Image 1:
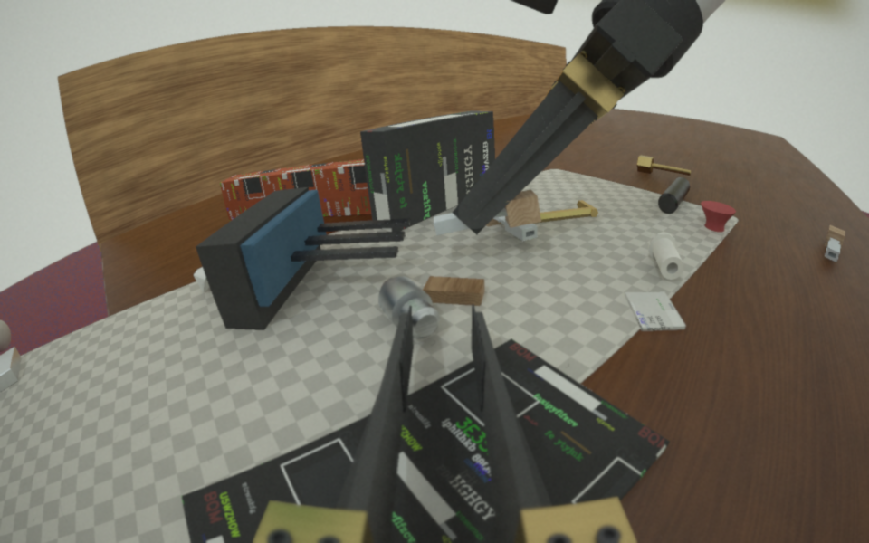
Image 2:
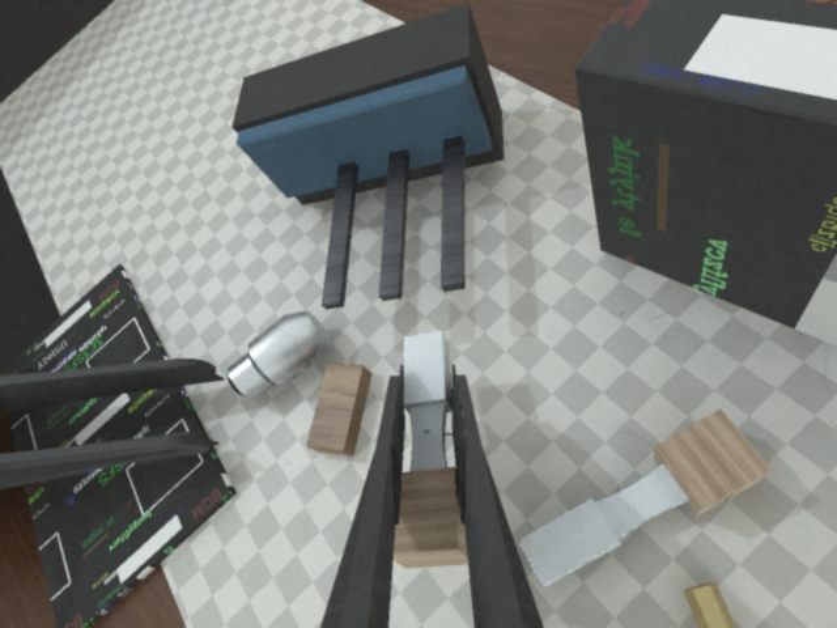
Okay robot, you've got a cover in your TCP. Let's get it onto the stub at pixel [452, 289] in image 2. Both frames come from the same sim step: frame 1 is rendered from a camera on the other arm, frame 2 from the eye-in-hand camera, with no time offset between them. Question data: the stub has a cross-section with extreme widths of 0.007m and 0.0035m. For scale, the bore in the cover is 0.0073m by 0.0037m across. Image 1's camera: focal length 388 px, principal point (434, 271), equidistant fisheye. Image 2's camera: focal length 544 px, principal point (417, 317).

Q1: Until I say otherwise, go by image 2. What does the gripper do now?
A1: Swing the cover's back end 2.3 degrees left and 10.0 degrees away from the camera, pivoting on its leading end. Twist it 4.1 degrees counterclockwise, as seen from its back end. Move the cover 7.6 mm right and 2.5 mm toward the camera. Then push it straight on.

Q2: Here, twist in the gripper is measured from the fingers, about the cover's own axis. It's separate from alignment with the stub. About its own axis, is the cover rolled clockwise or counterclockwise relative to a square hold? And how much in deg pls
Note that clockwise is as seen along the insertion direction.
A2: Counterclockwise, 15.3 degrees
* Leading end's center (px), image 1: (435, 226)
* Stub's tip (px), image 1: (409, 222)
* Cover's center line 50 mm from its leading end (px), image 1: (517, 208)
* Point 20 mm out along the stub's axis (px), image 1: (441, 221)
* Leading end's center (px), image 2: (427, 340)
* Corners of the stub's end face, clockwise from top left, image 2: (440, 288), (461, 285), (464, 290), (444, 293)
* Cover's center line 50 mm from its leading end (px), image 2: (429, 508)
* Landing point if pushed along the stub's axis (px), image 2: (428, 292)
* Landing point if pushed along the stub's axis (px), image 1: (407, 227)
